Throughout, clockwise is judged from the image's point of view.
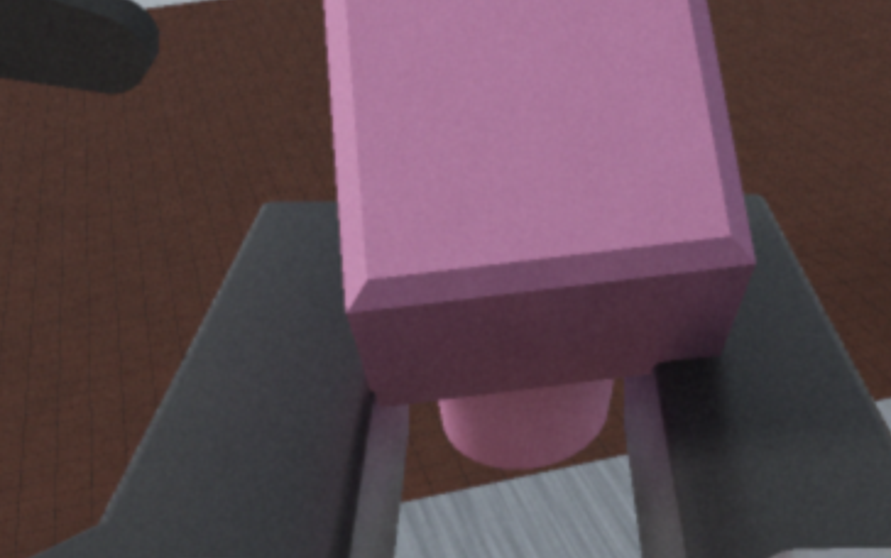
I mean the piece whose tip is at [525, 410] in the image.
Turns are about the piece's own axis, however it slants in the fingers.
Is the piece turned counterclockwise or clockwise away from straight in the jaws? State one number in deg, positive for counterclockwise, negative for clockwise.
6
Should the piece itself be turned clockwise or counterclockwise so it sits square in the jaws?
Clockwise
